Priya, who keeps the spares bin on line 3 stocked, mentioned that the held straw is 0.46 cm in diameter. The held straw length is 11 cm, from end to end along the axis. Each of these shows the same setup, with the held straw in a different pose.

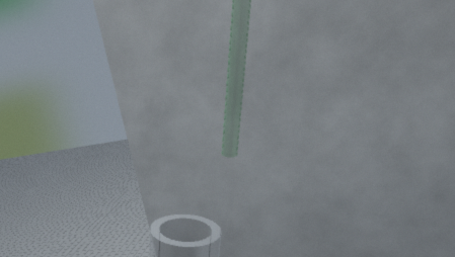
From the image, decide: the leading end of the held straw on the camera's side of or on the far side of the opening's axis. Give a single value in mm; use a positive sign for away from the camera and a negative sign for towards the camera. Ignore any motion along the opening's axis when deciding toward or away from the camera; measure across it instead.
18.8

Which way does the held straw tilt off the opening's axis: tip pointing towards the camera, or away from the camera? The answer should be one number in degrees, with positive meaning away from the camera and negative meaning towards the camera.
2

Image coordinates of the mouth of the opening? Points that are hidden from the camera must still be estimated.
(185, 229)

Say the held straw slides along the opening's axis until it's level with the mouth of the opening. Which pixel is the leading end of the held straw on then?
(224, 204)

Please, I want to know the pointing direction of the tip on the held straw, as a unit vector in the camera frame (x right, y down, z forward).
[0.00, 0.87, 0.49]

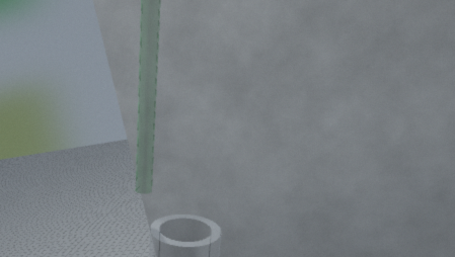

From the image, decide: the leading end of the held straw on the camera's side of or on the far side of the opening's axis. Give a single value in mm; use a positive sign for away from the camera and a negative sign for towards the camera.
6.4

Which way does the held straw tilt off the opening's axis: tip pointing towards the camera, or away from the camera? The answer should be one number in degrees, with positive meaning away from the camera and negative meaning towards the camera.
-2

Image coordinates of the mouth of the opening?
(185, 229)

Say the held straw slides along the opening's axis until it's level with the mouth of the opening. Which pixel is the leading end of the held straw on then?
(143, 218)

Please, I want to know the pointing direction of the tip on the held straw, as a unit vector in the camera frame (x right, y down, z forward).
[-0.05, 0.90, 0.44]

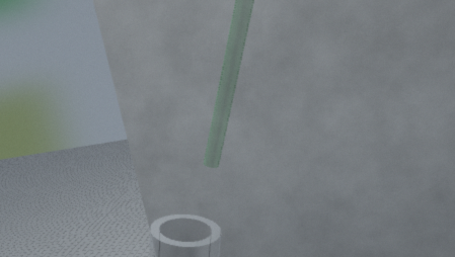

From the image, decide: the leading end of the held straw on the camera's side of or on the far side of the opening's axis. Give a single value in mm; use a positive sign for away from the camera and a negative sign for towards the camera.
18.9

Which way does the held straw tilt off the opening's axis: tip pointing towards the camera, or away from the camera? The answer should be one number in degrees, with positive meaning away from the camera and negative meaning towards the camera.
2

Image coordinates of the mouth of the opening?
(185, 229)

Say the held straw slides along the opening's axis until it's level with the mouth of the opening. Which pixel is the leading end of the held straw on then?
(208, 203)

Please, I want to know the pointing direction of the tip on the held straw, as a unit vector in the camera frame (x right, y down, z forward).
[-0.14, 0.85, 0.50]

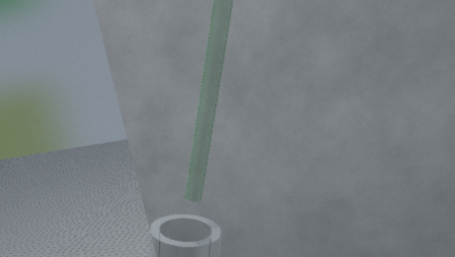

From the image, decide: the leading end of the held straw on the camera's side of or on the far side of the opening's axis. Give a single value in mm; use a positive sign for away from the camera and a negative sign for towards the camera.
2.6

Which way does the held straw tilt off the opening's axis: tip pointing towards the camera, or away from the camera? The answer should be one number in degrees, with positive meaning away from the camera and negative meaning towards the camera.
-8

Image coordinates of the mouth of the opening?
(185, 229)

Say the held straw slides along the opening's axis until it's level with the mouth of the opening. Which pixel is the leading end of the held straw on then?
(191, 225)

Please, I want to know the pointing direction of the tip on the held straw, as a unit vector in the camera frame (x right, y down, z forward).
[-0.12, 0.93, 0.35]

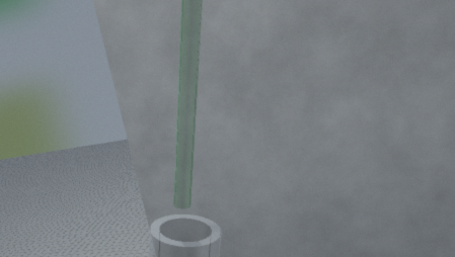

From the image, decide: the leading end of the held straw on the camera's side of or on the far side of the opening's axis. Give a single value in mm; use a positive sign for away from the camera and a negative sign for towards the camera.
0.9

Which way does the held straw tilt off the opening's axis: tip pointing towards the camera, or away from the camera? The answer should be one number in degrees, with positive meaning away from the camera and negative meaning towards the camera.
0

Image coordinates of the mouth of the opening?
(185, 229)

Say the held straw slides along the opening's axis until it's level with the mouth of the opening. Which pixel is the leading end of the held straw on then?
(181, 227)

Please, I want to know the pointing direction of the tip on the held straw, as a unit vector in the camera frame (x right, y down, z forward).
[-0.02, 0.88, 0.47]

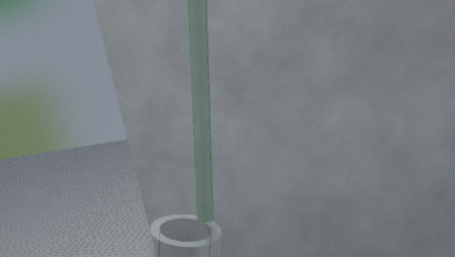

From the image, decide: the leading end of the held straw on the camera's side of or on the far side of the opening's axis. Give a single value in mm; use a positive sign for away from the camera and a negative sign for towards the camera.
3.0

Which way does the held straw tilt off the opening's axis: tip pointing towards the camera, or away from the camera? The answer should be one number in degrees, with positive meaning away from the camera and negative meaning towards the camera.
-4

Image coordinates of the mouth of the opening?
(185, 229)

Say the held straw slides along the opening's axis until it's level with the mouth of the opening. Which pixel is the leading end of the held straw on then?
(204, 225)

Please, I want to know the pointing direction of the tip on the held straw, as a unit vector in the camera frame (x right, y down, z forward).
[0.07, 0.91, 0.40]

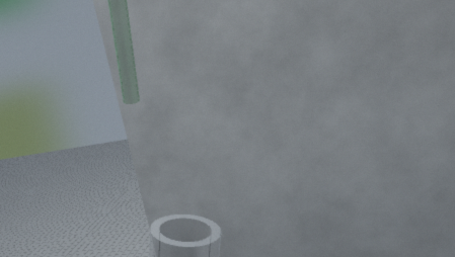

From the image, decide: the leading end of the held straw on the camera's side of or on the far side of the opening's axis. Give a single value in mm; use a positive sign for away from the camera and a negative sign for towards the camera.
18.8

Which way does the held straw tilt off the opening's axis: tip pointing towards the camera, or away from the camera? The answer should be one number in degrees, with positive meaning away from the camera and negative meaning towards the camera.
10

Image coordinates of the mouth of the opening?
(185, 229)

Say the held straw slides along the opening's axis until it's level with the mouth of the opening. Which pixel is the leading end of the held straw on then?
(131, 200)

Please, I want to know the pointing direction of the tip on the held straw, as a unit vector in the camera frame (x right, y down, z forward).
[0.10, 0.79, 0.61]

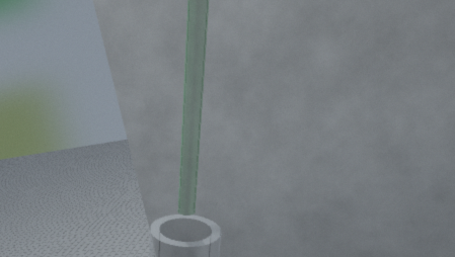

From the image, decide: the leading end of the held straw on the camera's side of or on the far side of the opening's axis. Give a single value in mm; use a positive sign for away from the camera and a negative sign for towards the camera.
0.0

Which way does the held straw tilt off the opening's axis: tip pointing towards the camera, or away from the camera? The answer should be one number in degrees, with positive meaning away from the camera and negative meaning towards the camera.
0

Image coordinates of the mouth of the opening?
(185, 229)

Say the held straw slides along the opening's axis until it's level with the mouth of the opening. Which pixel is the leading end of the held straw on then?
(185, 229)

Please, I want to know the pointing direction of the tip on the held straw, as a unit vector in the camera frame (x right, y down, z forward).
[-0.02, 0.88, 0.47]
